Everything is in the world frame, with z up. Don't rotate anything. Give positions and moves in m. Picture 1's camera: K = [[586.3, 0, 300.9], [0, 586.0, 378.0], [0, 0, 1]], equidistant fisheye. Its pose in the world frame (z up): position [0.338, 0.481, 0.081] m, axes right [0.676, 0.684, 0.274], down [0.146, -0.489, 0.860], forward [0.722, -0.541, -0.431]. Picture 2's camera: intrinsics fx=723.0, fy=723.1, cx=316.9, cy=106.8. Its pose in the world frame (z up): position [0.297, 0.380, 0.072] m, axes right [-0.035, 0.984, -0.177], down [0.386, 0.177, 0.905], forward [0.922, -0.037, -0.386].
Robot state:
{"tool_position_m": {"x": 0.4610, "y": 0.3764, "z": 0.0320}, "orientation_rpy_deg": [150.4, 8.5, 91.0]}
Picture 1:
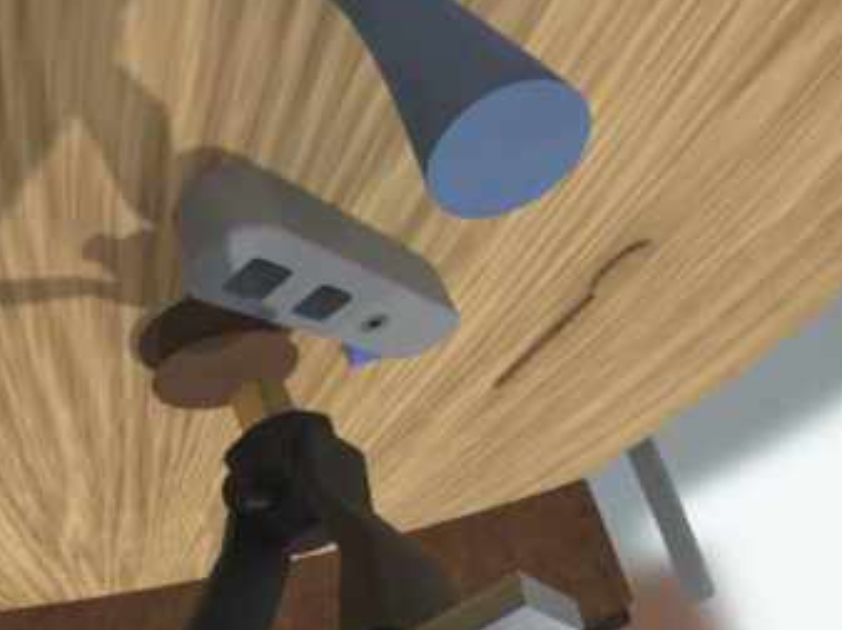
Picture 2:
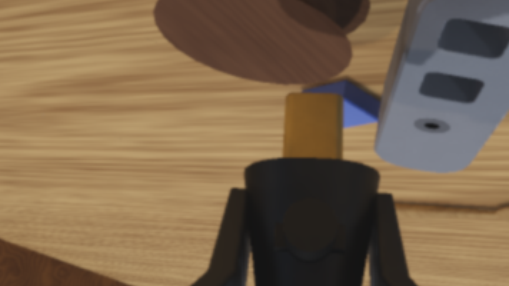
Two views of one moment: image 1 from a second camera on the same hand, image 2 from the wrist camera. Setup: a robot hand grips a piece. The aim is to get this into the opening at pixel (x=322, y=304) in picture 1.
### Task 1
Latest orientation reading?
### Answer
[150.4, 8.5, 91.0]
